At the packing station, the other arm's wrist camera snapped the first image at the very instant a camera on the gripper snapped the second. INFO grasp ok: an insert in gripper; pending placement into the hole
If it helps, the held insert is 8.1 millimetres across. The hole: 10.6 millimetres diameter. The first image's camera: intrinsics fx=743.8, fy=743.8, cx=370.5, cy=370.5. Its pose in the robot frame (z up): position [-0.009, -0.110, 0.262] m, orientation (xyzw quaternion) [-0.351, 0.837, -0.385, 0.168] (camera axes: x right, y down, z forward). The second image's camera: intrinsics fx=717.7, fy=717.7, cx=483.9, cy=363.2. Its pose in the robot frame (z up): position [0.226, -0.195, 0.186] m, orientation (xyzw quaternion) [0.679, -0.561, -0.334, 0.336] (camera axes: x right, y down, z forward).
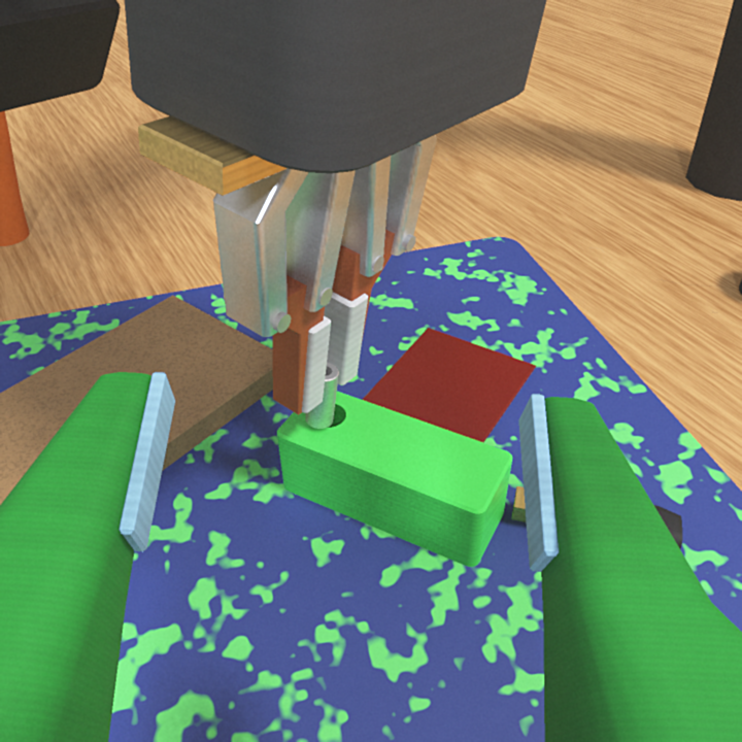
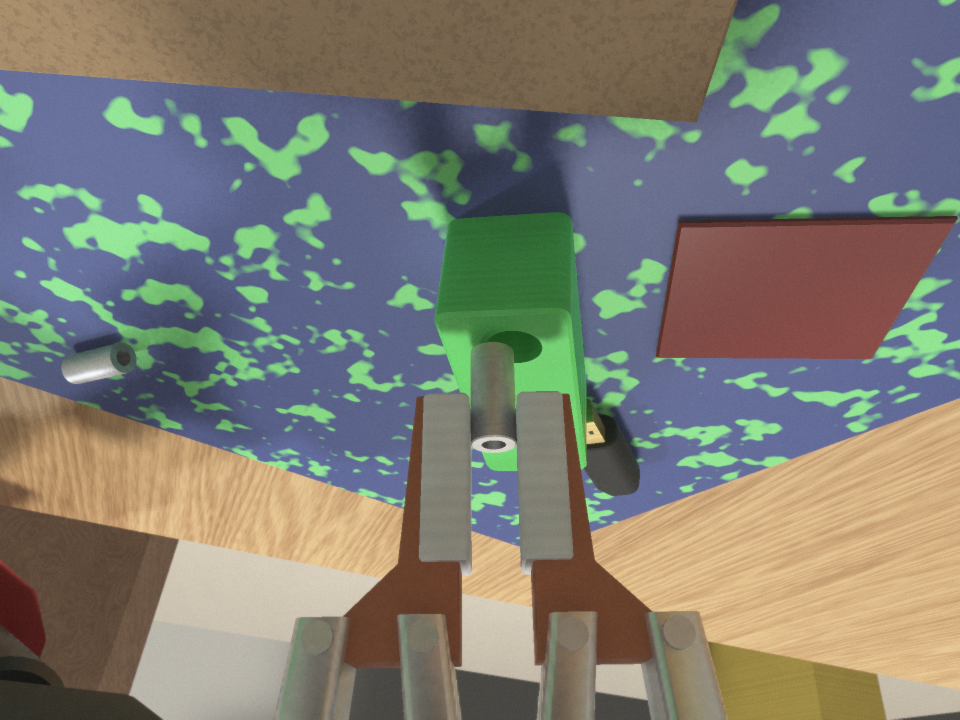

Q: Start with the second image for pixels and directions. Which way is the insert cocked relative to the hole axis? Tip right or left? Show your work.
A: Tip at (492, 352)
10 mm back along its center line: (493, 401)
If it were straight, that would be at (488, 398)
The difference has a component of 5.0 px right
At about 5.54 px/mm, that's 5.0 / 5.54 = 0.9 mm
Its back end leans asin(0.9 / 10) = 5° that way, so its tip points left
Final answer: Left
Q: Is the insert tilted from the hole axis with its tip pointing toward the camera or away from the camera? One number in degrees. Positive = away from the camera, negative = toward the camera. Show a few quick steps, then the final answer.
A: Tip at (492, 352)
10 mm back along its center line: (493, 401)
If it were straight, that would be at (488, 398)
The difference has a component of 2.7 px away from the camera
At about 2.83 px/mm, that's 2.7 / 2.83 = 1.0 mm
Its back end leans asin(1.0 / 10) = 6° that way, so its tip points toward the camera
Final answer: -6
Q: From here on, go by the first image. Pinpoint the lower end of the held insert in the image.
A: (319, 418)
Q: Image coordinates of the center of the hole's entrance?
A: (328, 415)
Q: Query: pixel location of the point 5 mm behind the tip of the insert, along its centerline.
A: (320, 406)
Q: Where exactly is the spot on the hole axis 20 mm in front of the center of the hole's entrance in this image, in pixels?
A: (325, 363)
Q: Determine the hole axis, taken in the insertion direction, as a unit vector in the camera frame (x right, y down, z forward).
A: [0.01, 0.76, 0.65]
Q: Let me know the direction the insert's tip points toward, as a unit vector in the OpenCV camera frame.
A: [-0.12, 0.76, 0.64]
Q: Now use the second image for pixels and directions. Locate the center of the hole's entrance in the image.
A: (514, 347)
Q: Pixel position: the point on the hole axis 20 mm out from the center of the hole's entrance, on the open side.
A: (508, 441)
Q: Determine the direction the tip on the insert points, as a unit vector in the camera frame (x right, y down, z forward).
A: [-0.01, -0.88, 0.47]
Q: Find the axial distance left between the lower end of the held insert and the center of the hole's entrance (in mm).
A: 1.6
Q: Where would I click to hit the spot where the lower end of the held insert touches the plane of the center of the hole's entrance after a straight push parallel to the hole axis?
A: (492, 345)
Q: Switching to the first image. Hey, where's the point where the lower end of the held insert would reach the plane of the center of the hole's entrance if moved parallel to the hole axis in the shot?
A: (319, 422)
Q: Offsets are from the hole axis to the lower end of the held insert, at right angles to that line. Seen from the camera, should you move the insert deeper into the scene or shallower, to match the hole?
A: Deeper
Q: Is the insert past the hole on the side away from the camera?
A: No
